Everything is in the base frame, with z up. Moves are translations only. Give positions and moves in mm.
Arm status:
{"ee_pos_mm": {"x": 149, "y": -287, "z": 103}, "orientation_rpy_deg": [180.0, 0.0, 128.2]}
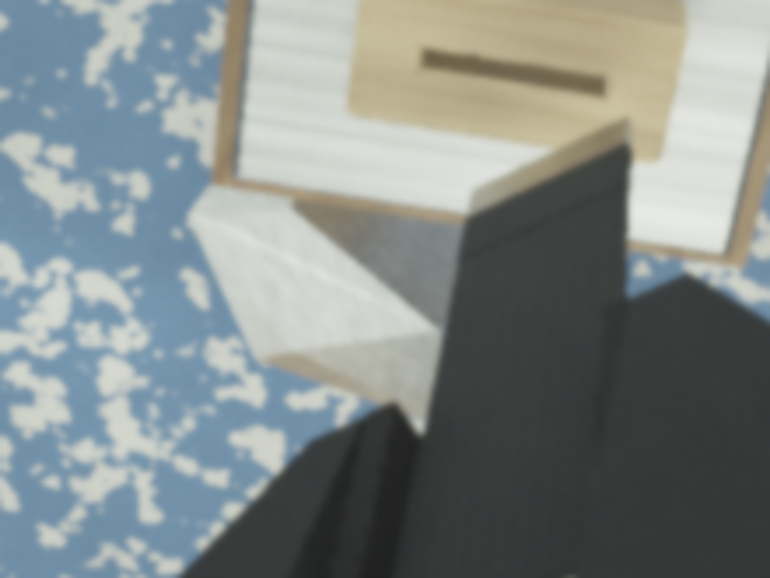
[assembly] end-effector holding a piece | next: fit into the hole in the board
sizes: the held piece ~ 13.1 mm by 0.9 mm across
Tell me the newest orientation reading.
[180.0, 0.0, 128.2]
